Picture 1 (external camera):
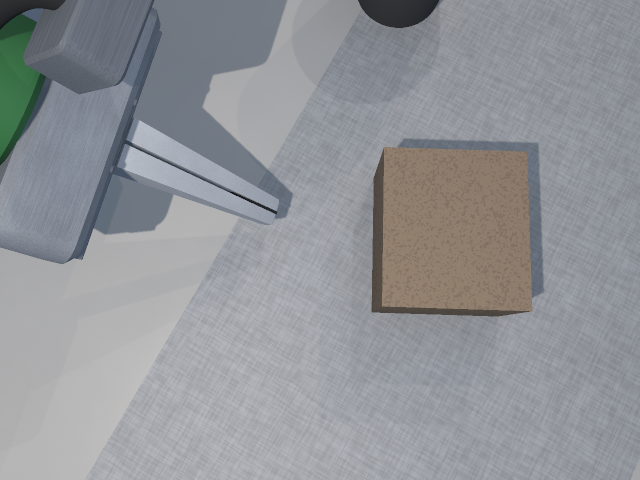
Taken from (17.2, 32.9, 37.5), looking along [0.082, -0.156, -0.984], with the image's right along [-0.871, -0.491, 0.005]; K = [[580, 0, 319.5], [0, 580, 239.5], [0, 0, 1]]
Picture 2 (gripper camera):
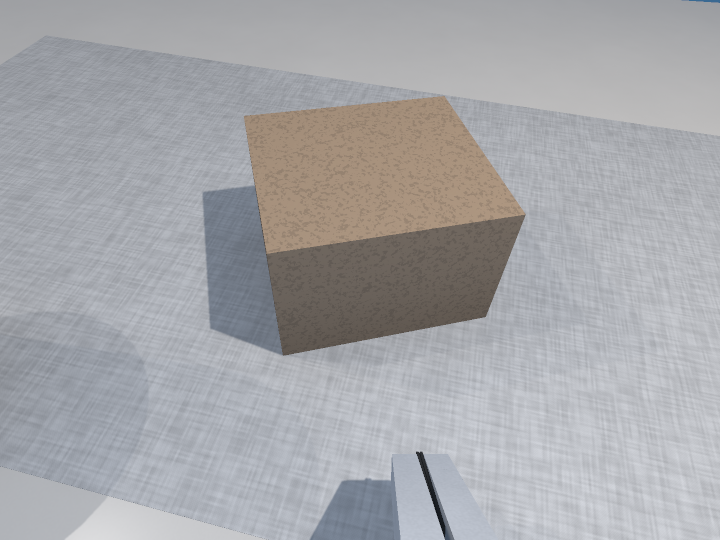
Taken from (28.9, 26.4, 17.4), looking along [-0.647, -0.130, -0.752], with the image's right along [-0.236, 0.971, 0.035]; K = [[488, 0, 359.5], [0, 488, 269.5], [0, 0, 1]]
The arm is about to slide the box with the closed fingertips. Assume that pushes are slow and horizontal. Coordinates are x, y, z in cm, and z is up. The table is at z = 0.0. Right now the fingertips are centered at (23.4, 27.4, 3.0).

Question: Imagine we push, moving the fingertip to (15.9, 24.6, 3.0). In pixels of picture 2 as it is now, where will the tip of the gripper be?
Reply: (378, 263)

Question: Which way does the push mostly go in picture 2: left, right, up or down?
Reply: up

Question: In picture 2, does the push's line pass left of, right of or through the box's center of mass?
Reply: Through it

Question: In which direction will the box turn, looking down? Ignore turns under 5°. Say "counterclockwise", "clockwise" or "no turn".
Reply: no turn
